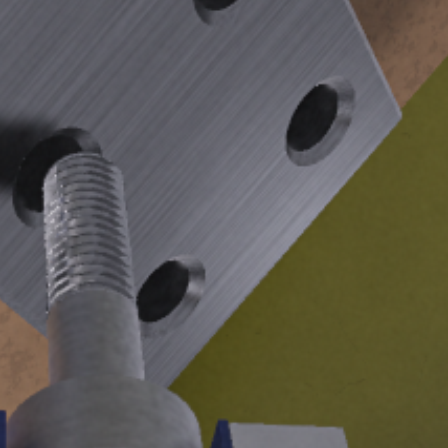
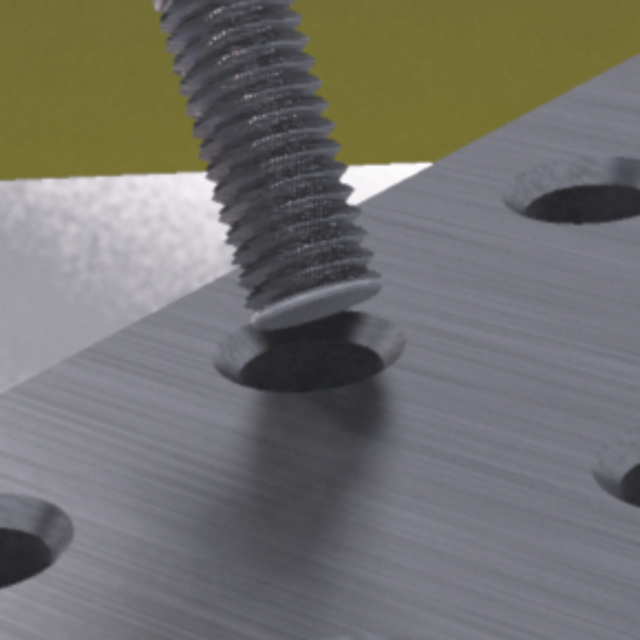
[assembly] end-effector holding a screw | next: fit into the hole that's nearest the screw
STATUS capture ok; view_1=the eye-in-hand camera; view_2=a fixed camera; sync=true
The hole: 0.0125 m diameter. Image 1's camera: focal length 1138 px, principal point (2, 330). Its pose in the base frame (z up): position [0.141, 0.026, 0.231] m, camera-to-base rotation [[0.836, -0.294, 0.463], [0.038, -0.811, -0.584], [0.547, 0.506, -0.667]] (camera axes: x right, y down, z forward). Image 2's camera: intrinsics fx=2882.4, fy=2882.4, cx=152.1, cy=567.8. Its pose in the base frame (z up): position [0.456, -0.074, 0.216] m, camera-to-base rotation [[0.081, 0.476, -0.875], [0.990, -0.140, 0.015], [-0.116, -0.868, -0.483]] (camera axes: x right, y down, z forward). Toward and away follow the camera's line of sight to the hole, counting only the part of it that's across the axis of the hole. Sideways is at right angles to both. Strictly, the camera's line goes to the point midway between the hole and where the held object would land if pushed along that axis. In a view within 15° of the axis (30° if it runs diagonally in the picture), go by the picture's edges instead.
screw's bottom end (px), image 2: (318, 309)
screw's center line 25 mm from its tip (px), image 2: (232, 29)
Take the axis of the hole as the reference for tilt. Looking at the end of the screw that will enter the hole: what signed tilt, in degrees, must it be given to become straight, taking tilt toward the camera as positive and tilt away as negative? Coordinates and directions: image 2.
-33°
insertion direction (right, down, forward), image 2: [0.12, 0.87, 0.48]
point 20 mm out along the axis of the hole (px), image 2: (287, 128)
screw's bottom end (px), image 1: (83, 183)
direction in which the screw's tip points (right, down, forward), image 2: [0.29, 0.96, -0.08]
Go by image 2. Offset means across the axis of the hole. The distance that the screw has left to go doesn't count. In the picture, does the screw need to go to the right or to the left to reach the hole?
It needs to go to the left.
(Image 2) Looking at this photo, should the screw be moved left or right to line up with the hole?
It should be moved left.
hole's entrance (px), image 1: (58, 179)
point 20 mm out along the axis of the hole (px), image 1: (143, 241)
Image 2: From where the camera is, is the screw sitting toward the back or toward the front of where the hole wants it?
front
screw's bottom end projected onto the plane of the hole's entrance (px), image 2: (322, 354)
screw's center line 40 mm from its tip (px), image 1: (96, 384)
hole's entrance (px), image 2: (308, 349)
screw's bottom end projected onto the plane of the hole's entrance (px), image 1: (66, 171)
